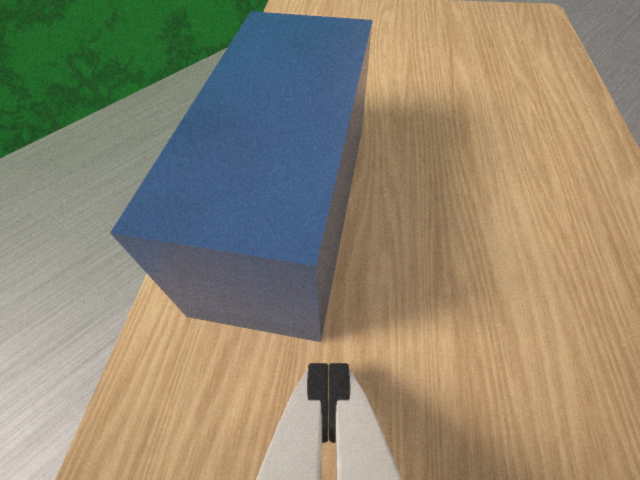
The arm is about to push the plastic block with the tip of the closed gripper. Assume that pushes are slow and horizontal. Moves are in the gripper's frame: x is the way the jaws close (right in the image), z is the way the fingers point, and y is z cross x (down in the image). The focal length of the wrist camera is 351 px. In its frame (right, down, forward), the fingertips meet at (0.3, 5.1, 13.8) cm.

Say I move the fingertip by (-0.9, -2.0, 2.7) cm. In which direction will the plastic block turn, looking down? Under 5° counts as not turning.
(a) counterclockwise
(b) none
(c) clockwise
b

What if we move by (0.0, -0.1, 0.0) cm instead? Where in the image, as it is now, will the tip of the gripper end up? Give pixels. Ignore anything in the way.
(328, 368)
